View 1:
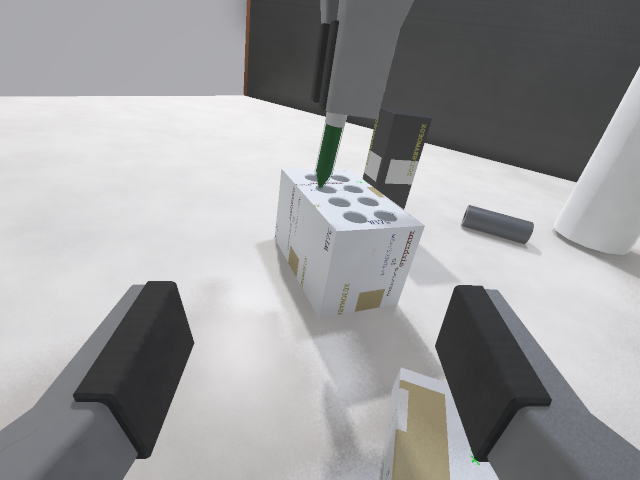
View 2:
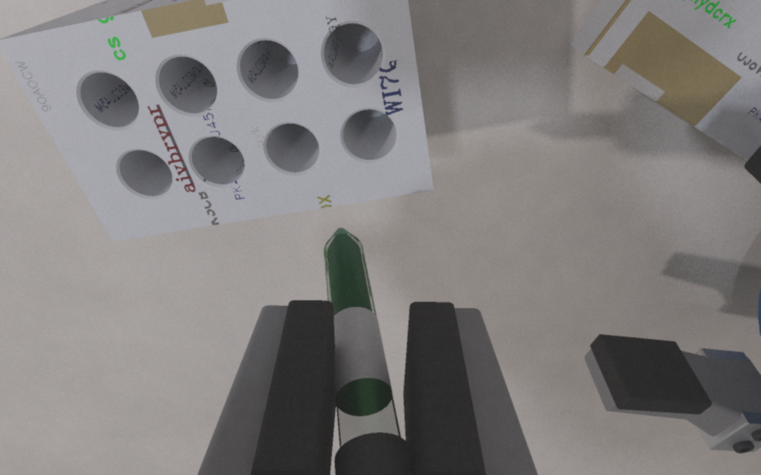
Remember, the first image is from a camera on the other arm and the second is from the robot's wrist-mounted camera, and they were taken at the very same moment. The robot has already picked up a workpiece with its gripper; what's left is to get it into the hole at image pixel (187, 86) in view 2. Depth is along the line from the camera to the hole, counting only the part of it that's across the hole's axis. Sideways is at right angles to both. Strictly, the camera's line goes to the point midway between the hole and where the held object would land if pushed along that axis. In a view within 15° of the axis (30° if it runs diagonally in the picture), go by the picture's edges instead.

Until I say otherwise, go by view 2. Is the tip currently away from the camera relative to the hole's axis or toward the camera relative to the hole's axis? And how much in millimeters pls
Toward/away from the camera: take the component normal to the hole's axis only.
away, 11.1 mm
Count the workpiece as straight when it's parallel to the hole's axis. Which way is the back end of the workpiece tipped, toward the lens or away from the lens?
Toward the lens
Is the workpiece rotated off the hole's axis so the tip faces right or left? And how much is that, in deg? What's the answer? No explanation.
left, 6 degrees
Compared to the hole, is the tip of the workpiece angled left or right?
Left.
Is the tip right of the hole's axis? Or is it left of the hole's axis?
right
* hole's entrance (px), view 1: (353, 188)
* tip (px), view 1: (319, 188)
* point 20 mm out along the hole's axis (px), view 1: (360, 154)
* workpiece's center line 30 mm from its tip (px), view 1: (335, 122)
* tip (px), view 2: (340, 231)
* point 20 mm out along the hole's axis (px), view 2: (149, 123)
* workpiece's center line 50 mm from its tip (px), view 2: (369, 432)
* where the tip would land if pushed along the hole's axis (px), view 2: (343, 206)
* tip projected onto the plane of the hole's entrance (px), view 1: (316, 209)
